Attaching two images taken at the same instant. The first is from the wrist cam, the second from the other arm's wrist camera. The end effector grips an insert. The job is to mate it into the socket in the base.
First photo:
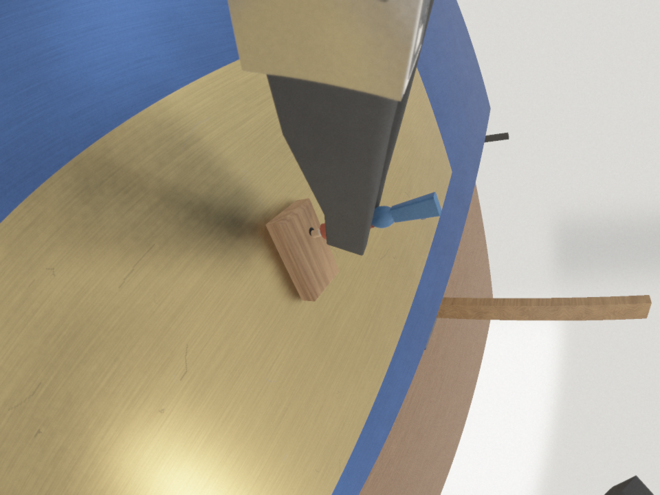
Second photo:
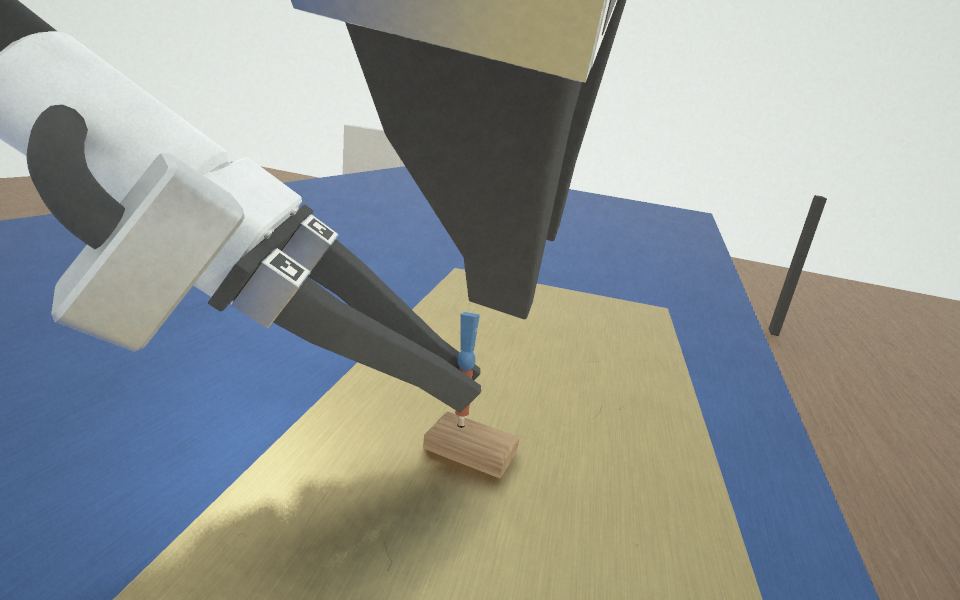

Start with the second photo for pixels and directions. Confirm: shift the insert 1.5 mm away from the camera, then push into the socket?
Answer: Not yet. Swing the insert's back end 3° right and 8° towards the camera, pivoting on its tip. Then make that move, and guide it straight in.
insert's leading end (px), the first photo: x=313, y=234
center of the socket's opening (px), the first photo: x=311, y=231
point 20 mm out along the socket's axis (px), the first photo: x=348, y=228
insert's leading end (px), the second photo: x=461, y=424
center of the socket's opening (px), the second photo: x=460, y=425
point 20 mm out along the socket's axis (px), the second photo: x=465, y=391
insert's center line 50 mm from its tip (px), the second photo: x=468, y=331
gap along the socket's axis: 1.4 mm
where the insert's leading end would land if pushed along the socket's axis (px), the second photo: x=460, y=427
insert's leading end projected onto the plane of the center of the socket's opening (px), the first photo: x=310, y=234
